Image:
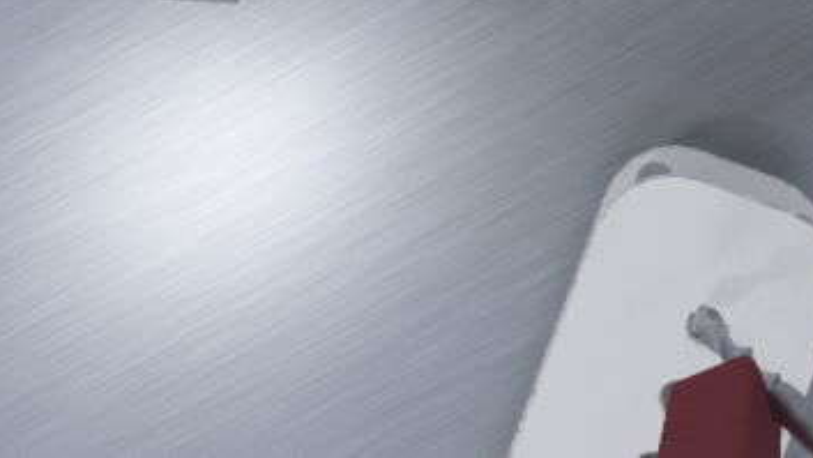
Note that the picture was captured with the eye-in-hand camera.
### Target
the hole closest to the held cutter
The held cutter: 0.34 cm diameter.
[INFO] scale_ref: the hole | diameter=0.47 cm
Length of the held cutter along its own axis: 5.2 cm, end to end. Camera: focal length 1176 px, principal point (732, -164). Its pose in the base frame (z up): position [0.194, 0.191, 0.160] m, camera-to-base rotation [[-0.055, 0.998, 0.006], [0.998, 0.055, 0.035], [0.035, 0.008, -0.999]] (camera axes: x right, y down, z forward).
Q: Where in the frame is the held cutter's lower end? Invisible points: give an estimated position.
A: (698, 317)

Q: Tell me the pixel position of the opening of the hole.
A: (706, 327)

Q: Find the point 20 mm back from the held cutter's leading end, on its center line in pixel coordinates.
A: (753, 371)

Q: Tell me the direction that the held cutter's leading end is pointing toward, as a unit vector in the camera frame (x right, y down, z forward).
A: [-0.31, 0.10, 0.94]

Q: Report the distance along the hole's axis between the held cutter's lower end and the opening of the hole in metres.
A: 0.0036 m

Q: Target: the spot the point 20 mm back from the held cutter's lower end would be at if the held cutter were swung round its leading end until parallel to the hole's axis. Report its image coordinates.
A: (699, 397)

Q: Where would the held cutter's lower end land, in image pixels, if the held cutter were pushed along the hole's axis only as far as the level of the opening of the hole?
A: (698, 305)

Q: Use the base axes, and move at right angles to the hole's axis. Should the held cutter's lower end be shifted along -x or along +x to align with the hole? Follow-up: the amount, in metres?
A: 0.0027 m +x

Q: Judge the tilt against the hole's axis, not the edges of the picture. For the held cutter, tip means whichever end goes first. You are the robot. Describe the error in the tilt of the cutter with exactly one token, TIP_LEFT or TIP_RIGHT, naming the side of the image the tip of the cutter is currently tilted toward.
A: TIP_LEFT

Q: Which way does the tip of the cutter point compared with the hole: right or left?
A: Left

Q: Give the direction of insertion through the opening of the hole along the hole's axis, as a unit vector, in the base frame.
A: [0.00, 0.00, -1.00]

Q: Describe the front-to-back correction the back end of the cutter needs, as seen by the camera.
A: Leaning away from the camera

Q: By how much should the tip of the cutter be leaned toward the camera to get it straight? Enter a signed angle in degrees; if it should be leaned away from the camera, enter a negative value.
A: 6°

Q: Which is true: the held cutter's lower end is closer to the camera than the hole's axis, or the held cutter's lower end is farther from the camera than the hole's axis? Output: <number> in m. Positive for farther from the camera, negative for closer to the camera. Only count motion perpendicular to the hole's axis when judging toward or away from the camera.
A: -0.0028

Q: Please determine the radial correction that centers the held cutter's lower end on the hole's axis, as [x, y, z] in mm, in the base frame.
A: [2.7, 1.1, 0.0]

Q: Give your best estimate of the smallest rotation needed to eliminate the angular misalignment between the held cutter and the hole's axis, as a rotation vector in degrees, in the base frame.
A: [16, 7, 0]

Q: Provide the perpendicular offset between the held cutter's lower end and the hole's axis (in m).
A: 0.0029
